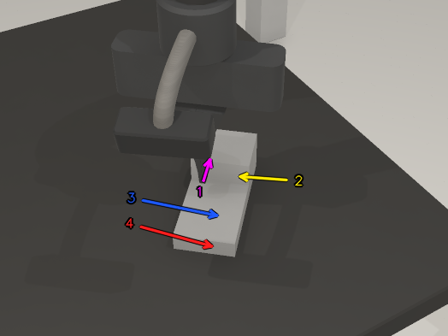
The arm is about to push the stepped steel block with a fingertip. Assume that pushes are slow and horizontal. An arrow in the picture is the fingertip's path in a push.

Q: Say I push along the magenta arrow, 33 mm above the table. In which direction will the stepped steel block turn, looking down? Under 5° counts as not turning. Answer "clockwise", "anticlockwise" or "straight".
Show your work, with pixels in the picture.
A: The push goes from (203, 180) to (209, 159).
In the picture, it goes mostly up.
The center of mass is at (220, 182). Projected to the push's height, it's at (219, 169).
The push's line passes left of the center of mass.
Pushing up, left of the center of mass, turns it clockwise.
Answer: clockwise
